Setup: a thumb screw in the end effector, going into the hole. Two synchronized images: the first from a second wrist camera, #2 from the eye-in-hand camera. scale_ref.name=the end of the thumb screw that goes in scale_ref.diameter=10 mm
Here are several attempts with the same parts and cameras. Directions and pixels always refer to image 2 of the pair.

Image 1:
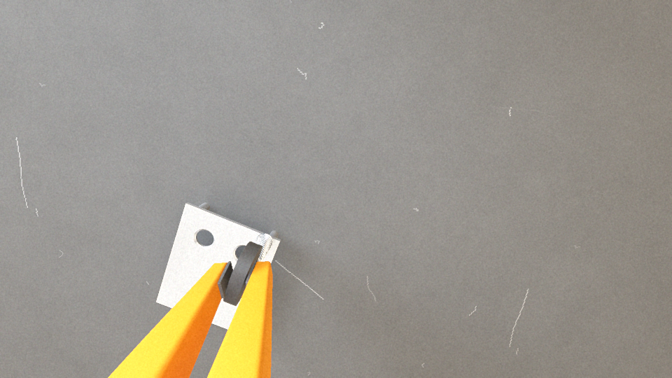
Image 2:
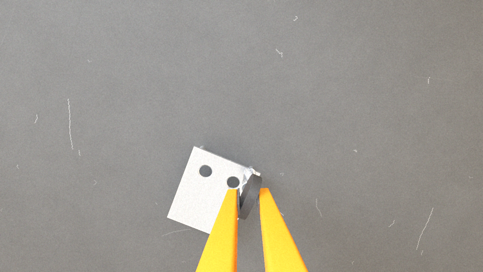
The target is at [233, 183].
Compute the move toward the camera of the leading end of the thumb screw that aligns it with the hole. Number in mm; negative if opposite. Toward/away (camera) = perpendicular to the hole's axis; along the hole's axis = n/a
-10.1

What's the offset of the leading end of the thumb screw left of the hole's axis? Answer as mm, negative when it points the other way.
-12.4

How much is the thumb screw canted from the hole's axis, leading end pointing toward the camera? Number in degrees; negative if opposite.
2

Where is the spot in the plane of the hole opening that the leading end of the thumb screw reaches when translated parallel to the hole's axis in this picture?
[249, 173]

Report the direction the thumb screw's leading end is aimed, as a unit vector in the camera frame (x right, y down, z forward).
[0.07, -0.28, 0.96]

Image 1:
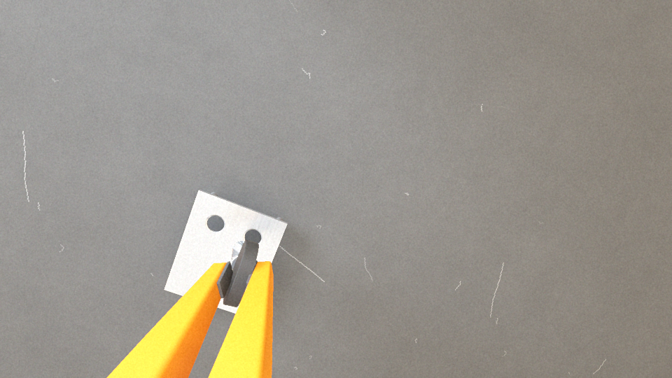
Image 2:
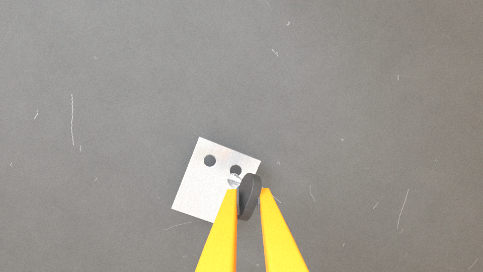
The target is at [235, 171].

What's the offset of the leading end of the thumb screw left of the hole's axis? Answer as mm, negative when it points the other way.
2.8

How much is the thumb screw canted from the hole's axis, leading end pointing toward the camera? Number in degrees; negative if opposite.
-2

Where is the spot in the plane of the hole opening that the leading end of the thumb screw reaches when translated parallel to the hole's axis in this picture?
[232, 171]

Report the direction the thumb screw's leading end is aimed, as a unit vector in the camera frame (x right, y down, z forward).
[-0.28, -0.15, 0.95]

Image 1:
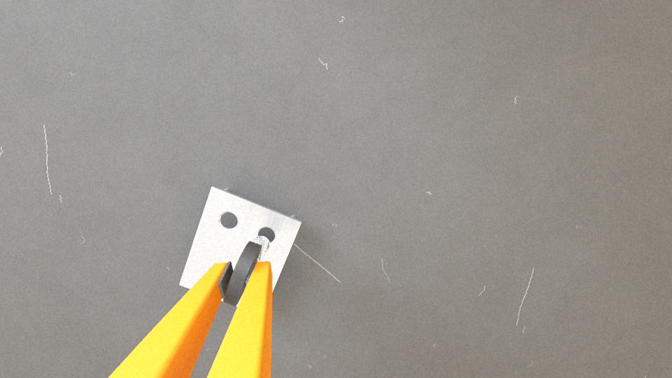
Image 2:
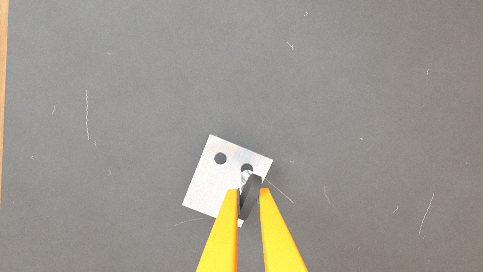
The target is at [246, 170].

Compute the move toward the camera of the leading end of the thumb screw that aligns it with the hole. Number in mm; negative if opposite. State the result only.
0.0

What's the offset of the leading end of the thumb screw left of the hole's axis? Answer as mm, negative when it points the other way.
0.0

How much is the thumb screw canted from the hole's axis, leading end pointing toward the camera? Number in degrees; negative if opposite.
0

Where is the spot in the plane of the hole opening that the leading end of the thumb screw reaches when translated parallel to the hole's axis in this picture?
[246, 170]

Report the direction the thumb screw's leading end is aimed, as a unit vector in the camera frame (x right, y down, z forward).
[0.02, -0.23, 0.97]
